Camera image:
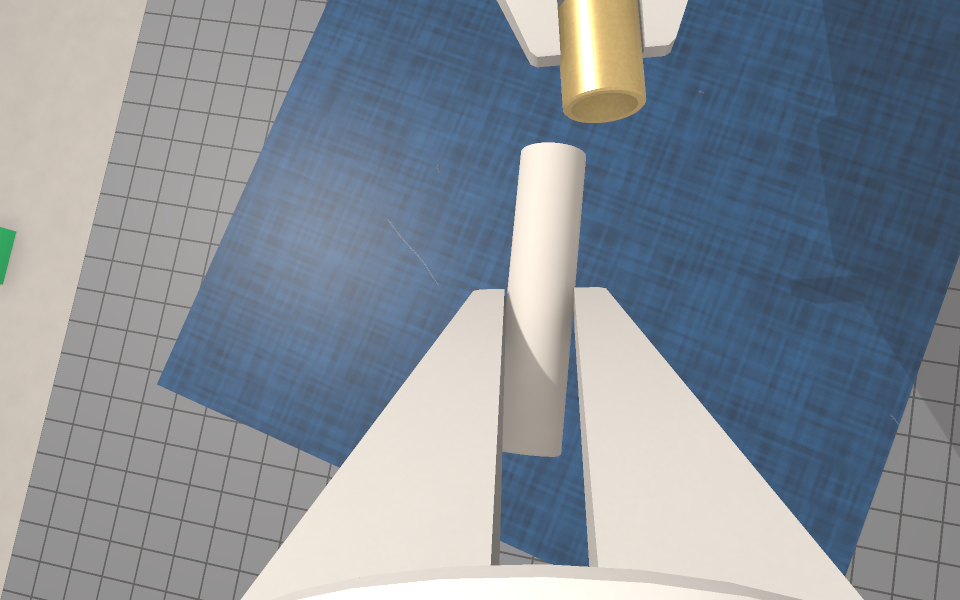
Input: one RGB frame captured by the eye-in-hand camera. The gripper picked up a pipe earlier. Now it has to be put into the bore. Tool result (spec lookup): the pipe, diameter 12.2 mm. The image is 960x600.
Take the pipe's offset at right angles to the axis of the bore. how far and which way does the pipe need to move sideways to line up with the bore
10.1 mm right
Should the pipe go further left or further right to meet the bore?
right
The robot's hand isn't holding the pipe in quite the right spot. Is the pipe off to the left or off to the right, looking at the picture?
It's off to the left.
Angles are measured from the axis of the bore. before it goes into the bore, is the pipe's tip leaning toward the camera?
no
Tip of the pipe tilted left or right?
Right
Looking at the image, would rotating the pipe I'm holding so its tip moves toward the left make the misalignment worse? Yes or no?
No
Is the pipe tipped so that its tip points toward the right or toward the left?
Its tip points toward the right.
